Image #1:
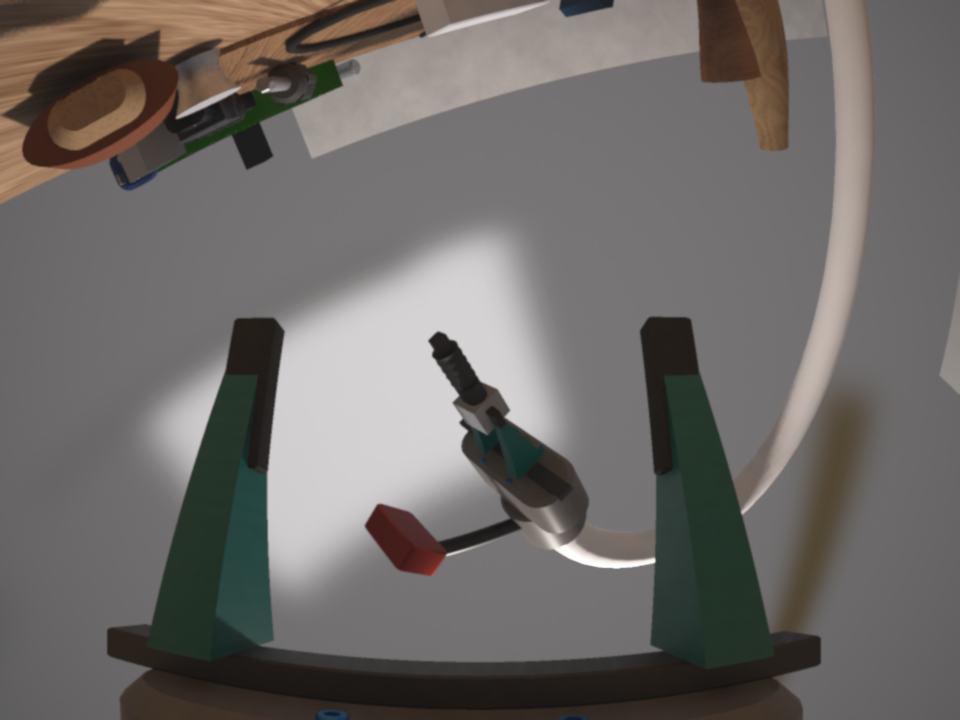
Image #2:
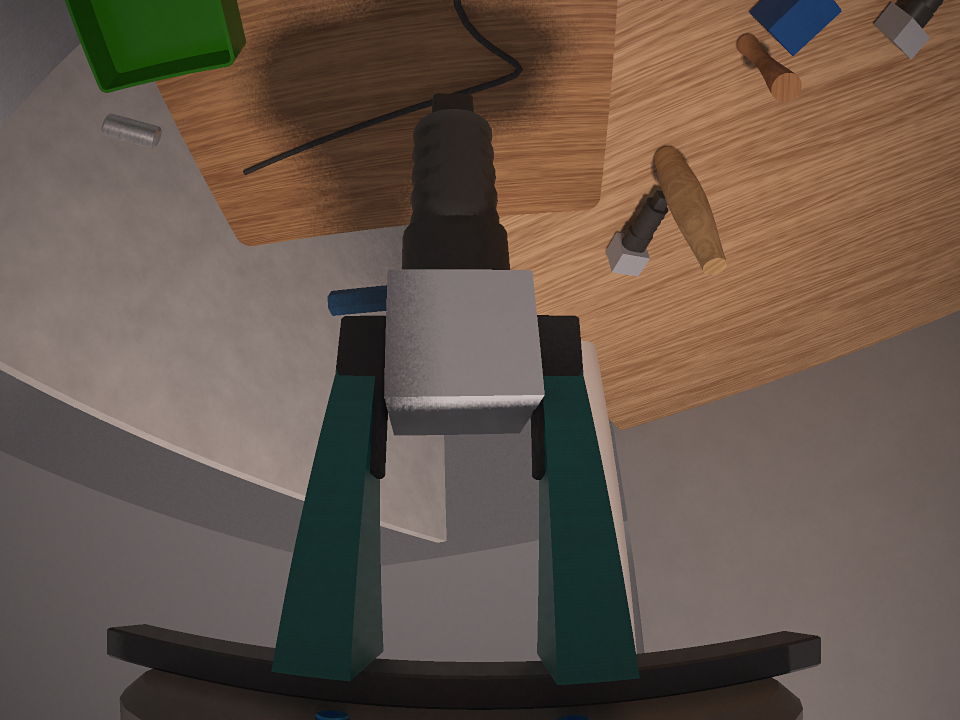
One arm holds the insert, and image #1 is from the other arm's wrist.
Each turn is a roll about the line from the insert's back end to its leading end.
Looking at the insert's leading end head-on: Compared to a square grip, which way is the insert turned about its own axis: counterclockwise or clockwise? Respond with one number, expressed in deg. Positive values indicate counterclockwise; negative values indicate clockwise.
5

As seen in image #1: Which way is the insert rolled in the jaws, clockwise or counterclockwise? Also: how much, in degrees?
5° counterclockwise

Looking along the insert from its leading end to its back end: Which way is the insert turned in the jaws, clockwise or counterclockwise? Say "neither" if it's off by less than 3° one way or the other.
Counterclockwise
